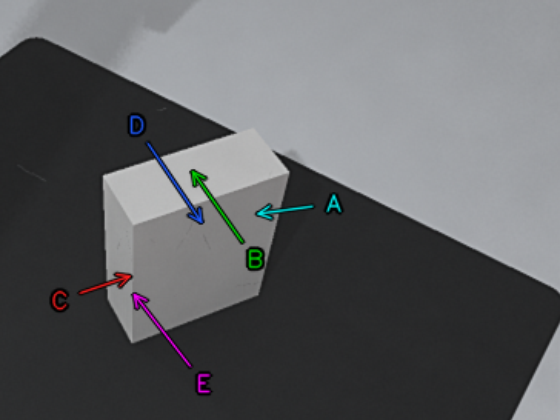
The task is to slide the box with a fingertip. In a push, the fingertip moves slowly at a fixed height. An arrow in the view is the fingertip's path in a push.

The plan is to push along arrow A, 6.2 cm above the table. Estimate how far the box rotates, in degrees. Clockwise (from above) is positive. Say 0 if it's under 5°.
0
